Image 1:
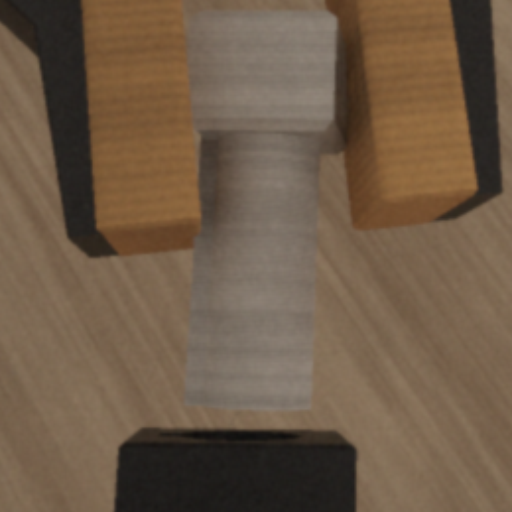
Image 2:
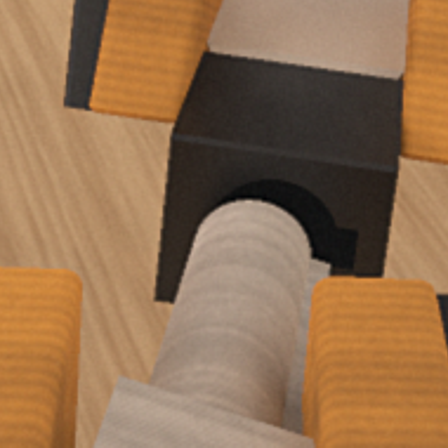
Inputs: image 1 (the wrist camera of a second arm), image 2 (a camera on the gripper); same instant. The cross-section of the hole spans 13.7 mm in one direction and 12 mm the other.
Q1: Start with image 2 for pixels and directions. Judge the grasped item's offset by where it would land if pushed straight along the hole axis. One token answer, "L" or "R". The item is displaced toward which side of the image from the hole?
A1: L

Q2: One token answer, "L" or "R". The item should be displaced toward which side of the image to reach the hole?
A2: R

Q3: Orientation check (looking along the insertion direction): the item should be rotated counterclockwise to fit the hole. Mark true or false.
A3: True

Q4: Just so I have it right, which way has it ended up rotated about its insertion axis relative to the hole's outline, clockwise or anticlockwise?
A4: Clockwise
